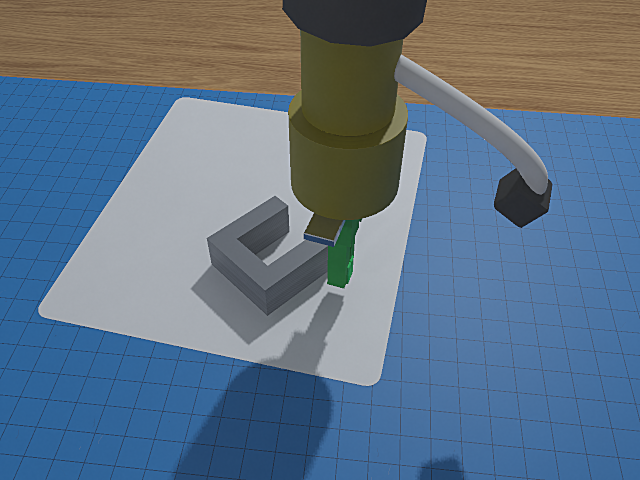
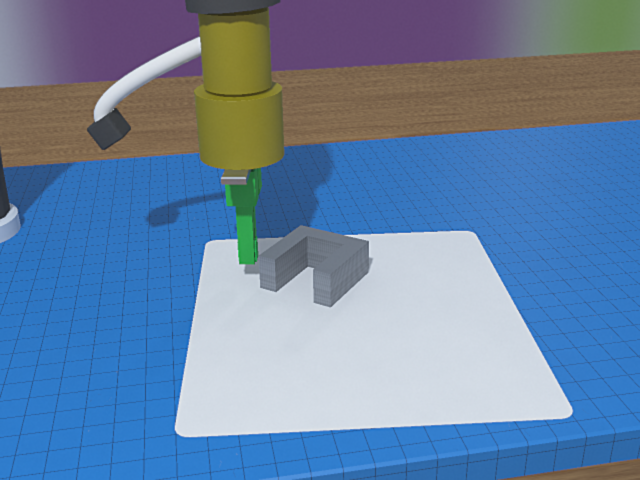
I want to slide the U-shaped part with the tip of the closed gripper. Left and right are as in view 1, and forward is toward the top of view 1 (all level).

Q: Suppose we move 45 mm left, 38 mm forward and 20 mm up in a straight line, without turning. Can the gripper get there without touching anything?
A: No
